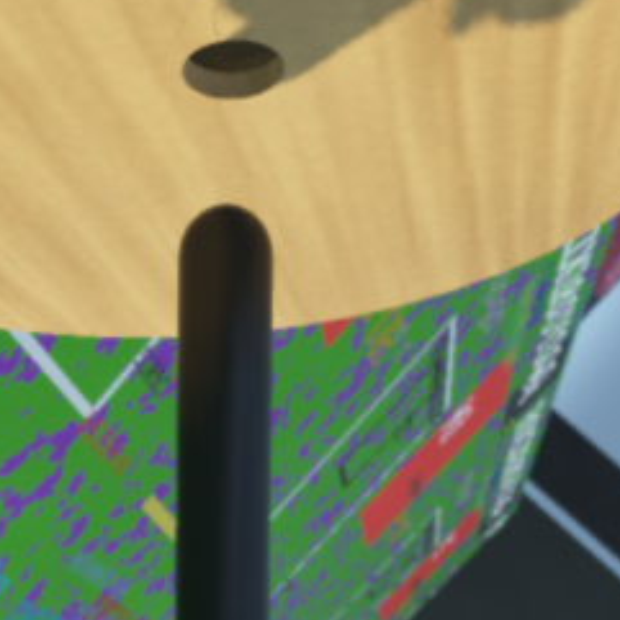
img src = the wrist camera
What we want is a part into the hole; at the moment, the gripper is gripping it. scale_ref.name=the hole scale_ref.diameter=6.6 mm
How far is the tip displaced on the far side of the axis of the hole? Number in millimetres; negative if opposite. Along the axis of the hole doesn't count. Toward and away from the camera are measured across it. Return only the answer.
1.1
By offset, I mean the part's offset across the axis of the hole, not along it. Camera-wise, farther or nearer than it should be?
Farther
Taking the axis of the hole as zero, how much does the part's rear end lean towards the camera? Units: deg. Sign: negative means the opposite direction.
3
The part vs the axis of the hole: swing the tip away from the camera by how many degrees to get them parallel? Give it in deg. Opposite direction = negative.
-3
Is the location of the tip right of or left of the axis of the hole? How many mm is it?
Left, 0.4 mm
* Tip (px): [225, 210]
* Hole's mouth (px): [233, 71]
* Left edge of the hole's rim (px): [181, 72]
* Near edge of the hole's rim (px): [233, 39]
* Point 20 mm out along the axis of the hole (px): [231, 391]
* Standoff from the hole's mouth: 8.0 mm
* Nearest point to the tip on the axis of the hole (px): [232, 202]
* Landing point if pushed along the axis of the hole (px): [226, 80]
